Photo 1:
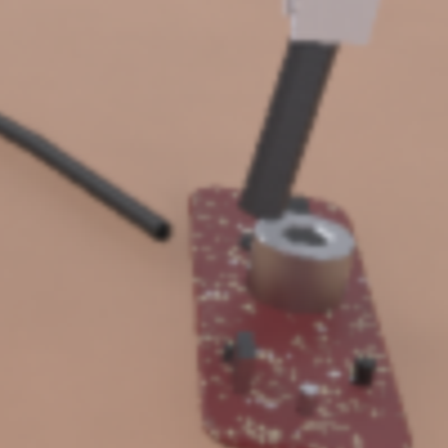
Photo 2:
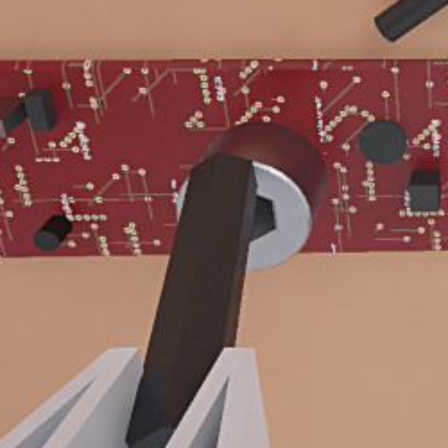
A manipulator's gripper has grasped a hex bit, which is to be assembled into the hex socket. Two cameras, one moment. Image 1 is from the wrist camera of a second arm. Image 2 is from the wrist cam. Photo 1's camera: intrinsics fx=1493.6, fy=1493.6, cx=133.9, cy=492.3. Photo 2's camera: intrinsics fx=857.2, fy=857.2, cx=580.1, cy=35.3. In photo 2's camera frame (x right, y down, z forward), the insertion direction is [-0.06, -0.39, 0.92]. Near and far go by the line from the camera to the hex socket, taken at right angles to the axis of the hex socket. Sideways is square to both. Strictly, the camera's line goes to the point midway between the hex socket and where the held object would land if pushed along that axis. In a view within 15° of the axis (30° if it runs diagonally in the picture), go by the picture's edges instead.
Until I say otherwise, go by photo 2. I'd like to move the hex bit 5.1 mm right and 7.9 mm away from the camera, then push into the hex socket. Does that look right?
No. Swing the hex bit's rear end 13 degrees left and 2 degrees toward the camera, pivoting on its tip. Then make that move, and push it straight in.
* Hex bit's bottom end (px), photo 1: (259, 215)
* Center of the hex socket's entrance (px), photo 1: (305, 234)
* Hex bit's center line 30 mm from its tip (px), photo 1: (309, 58)
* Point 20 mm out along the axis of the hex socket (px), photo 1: (326, 134)
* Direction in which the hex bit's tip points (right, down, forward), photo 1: [-0.27, 0.88, 0.39]
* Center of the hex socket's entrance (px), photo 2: (243, 218)
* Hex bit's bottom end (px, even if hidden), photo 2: (225, 174)
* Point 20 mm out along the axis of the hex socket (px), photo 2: (195, 310)
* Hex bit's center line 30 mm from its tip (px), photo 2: (192, 348)
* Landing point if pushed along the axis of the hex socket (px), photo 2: (232, 163)
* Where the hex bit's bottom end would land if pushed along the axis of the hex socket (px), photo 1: (256, 229)
